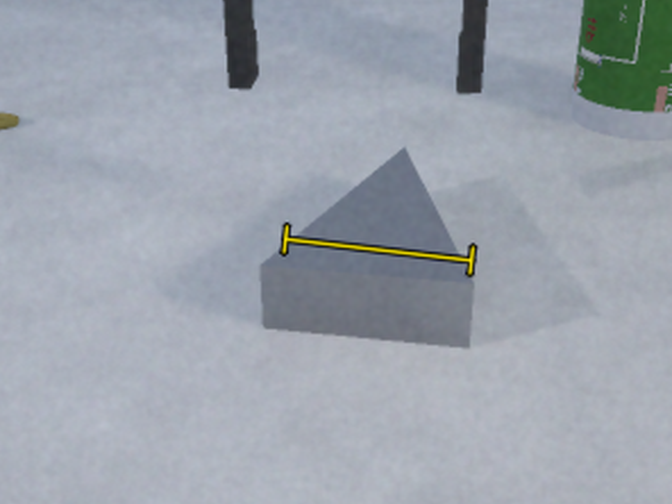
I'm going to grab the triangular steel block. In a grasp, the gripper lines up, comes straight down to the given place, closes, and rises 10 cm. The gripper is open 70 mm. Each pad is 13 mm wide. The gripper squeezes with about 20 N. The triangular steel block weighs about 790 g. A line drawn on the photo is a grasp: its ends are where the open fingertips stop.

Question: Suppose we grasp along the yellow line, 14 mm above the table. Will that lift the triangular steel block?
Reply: Yes
